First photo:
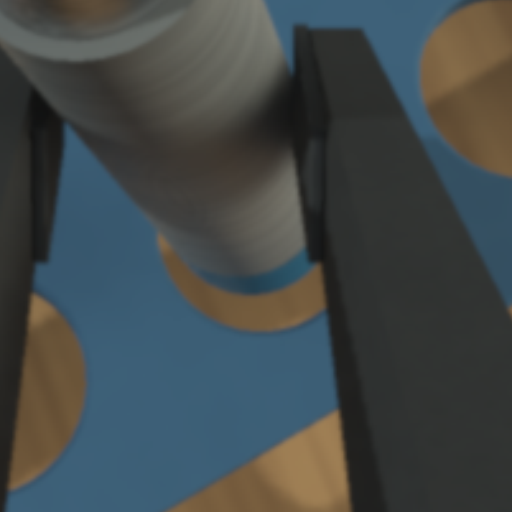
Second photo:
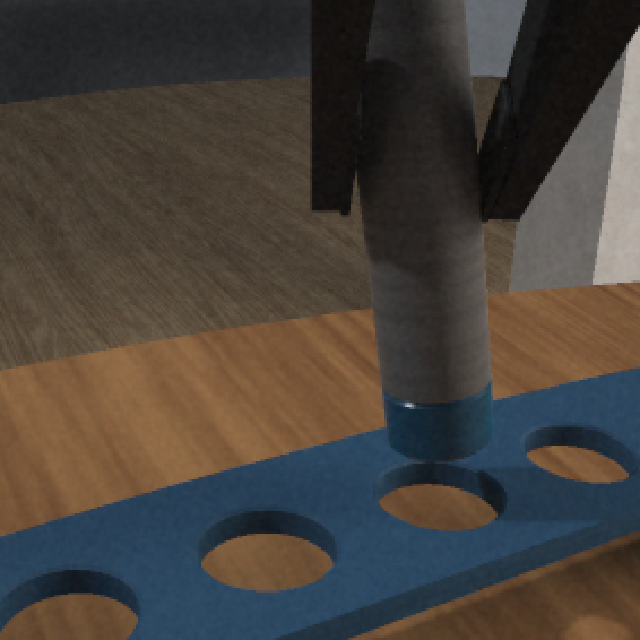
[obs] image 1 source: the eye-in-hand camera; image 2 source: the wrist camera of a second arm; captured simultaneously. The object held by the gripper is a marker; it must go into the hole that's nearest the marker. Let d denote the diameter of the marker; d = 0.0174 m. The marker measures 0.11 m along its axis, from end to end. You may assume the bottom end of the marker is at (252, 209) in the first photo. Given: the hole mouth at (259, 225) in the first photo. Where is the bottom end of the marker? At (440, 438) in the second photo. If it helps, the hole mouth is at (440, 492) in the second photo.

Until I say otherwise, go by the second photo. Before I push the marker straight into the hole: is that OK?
No. Tilt the marker's back end 9° right, pivoting on its leading end. Then push it straight in.
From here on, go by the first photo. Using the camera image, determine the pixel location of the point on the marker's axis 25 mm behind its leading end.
(217, 148)
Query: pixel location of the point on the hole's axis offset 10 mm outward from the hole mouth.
(262, 205)
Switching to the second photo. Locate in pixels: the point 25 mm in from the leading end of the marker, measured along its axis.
(429, 295)
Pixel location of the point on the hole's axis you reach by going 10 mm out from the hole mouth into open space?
(446, 440)
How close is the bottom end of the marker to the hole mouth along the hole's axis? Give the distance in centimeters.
1.08 cm
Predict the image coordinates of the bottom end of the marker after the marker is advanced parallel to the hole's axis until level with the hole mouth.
(434, 494)
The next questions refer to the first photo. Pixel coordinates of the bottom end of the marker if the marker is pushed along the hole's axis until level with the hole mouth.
(249, 230)
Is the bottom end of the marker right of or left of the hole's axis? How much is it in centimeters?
0.11 cm left
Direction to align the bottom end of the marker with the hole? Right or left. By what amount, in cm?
0.11 cm right
